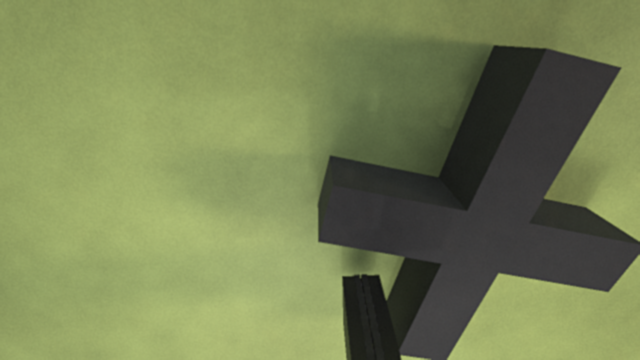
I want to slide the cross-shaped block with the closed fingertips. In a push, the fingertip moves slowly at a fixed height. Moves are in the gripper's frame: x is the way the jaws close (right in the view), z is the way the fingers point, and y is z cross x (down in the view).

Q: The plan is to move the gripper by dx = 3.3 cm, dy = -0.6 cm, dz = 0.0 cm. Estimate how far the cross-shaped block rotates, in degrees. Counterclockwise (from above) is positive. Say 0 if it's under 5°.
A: 24

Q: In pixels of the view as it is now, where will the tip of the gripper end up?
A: (466, 279)

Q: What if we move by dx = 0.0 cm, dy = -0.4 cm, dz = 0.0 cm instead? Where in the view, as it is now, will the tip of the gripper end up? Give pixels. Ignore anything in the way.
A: (360, 288)
